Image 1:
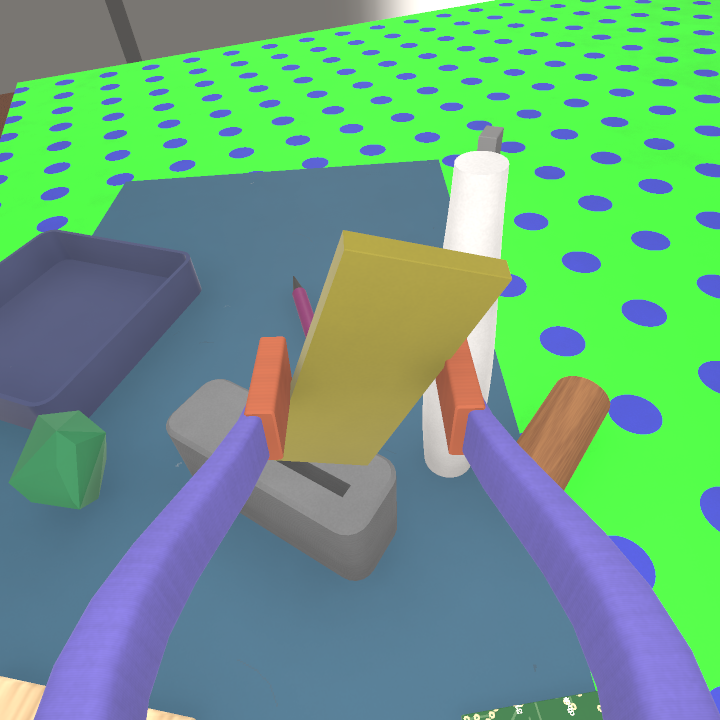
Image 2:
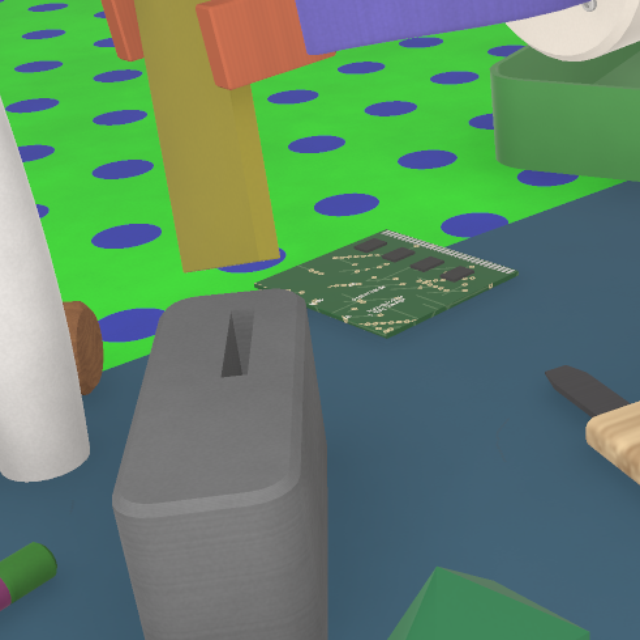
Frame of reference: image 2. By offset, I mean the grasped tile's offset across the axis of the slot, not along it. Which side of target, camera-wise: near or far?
Far.
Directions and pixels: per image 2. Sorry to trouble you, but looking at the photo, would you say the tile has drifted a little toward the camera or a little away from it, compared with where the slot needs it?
away
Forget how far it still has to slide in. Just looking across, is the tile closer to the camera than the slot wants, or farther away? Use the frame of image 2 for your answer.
farther away
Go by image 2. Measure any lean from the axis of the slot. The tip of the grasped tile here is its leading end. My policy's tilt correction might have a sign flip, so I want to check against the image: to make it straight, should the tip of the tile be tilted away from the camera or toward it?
The tip should be tilted away from the camera.
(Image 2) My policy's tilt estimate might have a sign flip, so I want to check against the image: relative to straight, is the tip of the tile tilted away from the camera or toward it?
The tip is tilted toward the camera.
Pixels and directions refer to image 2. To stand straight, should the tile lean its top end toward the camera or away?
toward
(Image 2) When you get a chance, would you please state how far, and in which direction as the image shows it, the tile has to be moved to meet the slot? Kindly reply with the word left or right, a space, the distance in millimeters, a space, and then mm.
left 1 mm
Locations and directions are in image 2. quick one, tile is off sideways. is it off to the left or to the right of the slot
to the right
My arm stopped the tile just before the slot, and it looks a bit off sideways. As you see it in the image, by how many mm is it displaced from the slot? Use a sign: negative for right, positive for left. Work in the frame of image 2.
-1 mm
